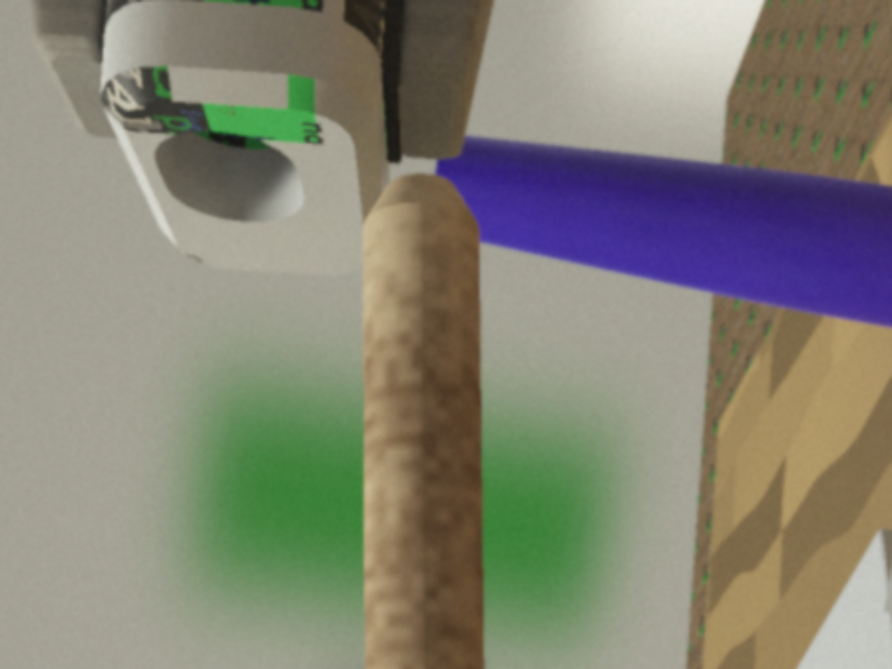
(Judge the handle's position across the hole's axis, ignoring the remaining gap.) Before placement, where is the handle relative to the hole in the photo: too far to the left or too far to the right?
It's too far to the right.

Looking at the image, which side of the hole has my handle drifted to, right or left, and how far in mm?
Right, 18 mm

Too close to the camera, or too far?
Too close.

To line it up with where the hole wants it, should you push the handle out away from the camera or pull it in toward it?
Push out

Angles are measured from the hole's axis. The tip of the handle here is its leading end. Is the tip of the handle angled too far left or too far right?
Too far left
